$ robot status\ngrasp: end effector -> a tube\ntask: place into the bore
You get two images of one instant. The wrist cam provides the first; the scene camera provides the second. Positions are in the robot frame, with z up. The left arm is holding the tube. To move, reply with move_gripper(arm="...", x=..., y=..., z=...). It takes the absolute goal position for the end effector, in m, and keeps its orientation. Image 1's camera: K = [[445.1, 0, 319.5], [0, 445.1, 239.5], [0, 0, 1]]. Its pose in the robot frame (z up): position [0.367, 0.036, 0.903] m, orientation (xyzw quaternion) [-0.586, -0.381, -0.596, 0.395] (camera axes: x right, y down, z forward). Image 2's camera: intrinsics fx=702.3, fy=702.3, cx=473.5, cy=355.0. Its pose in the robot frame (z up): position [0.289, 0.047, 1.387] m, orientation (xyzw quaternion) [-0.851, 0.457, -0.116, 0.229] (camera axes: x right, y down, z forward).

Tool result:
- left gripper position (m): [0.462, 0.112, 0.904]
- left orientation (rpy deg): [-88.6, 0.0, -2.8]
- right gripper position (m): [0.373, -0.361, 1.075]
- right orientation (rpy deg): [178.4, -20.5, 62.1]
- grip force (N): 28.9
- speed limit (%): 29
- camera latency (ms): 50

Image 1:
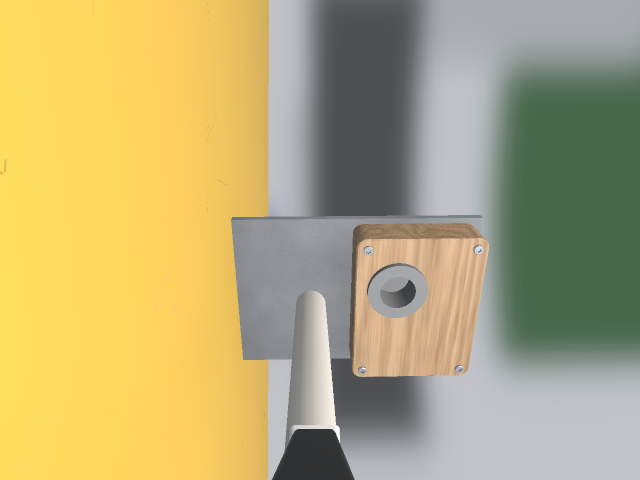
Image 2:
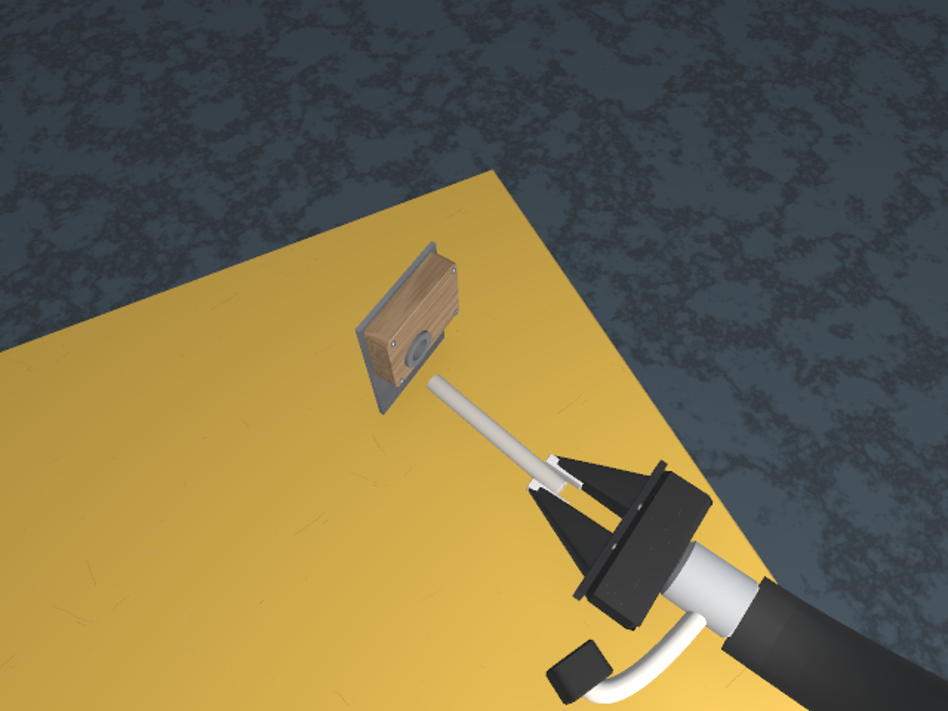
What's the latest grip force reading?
28.9 N

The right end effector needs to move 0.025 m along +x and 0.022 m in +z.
move_gripper(arm="right", x=0.398, y=-0.361, z=1.097)

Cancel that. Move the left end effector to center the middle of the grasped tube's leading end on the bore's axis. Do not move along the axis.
move_gripper(arm="left", x=0.461, y=0.112, z=0.947)
